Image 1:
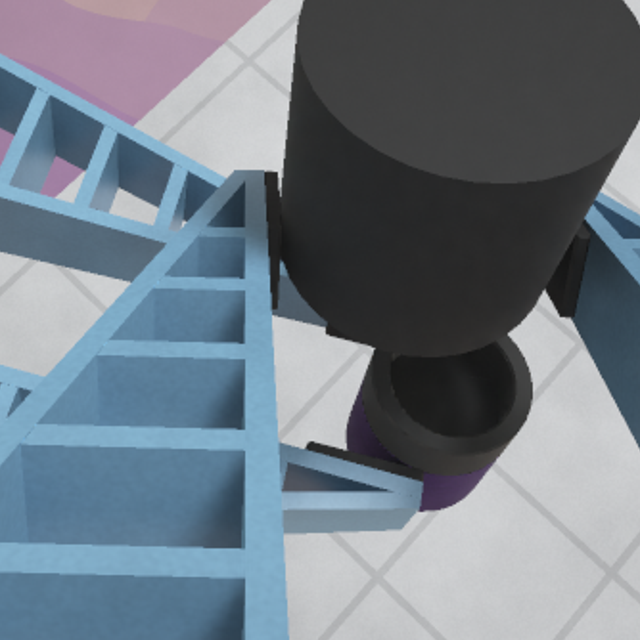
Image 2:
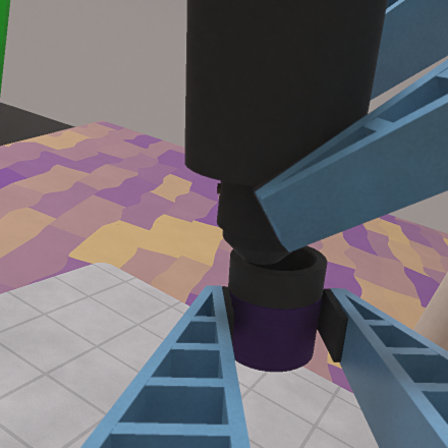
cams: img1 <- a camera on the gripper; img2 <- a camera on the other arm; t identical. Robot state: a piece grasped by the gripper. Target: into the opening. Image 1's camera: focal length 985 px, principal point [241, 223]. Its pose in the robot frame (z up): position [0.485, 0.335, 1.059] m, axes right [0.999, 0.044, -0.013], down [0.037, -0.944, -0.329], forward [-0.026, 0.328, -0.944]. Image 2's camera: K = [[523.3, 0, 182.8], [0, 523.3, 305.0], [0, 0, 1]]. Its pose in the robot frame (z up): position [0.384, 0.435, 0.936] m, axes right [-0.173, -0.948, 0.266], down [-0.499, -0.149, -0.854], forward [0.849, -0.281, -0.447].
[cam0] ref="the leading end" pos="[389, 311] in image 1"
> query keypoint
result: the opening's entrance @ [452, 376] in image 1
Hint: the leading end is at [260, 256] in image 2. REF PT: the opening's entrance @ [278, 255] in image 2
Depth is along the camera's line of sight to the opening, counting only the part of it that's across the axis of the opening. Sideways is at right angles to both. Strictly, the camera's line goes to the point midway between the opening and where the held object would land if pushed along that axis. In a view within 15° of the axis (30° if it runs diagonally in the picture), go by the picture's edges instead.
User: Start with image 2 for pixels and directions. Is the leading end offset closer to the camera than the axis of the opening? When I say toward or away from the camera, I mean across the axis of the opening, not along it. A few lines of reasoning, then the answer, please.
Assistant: Image 2: leading end at [260, 256], opening at [278, 255]
Image 1: leading end at [389, 311], opening at [452, 376]
Let g be the gap along the axis, d the offset away from image 2's camera, and s the offset to the right in image 2
s ≈ -4.8 mm
In image 2 it looks -0.5 mm out along the axis: 0.93 g + 0.36 d + 0.01 s = -0.5
In image 1 it looks -14.9 mm across the axis (right is positive): 0.99 d + 0.16 s = -14.9
Solving: g = 5.0 mm, d = -14.3 mm
Answer: yes

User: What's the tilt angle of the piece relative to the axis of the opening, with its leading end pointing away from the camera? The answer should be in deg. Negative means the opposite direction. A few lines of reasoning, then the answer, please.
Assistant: If it were straight, the piece would be seen about 69° from end-on
It's seen about 67° from end-on
Its rear end leans 69 - 67 = 2° closer to the camera, so its leading end points farther from the camera
Answer: 2

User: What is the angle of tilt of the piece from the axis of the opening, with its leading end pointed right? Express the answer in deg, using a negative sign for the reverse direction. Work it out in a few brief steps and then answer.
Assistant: Leading end at [260, 256]
50 mm back along its center line: [280, 50]
If it were straight, that would be at [279, 50]
The difference has a component of 0.2 px right
At about 4.5 px/mm, that's 0.2 / 4.5 = 0.0 mm
Its rear end leans asin(0.0 / 50) = 0° that way
Answer: 0
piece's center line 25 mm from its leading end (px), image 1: [413, 233]
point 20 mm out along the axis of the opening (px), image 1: [481, 324]
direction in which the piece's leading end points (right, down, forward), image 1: [-0.02, 0.55, 0.83]
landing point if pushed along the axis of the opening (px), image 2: [259, 273]
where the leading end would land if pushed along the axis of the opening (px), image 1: [384, 324]

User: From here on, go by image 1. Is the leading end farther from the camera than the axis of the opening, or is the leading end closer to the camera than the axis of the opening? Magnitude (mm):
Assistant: 3.8 mm farther

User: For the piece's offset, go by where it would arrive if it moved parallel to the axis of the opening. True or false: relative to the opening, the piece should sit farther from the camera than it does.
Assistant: False
